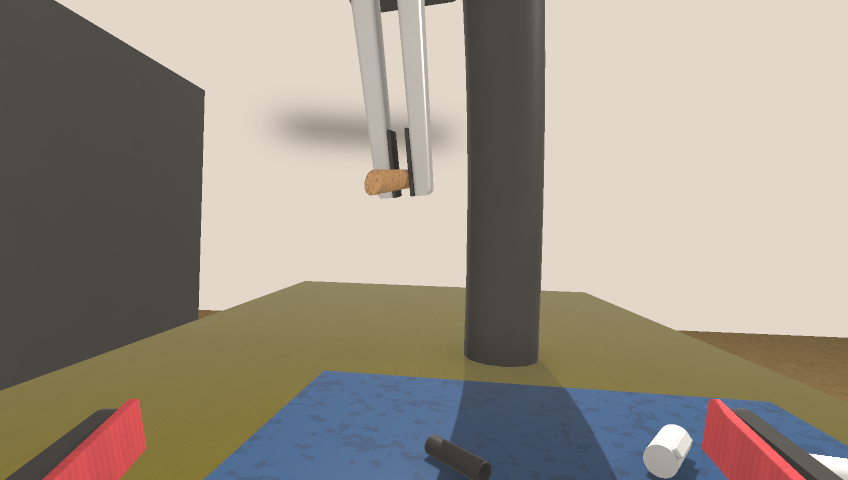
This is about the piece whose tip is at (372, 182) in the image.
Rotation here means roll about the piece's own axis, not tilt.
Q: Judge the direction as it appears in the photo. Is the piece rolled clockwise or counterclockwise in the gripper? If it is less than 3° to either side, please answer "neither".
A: Clockwise
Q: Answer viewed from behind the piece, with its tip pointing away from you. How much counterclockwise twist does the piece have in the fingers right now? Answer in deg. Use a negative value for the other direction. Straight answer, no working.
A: 20
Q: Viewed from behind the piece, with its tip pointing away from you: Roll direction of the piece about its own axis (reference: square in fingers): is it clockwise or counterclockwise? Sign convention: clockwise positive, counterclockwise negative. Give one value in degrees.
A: -20
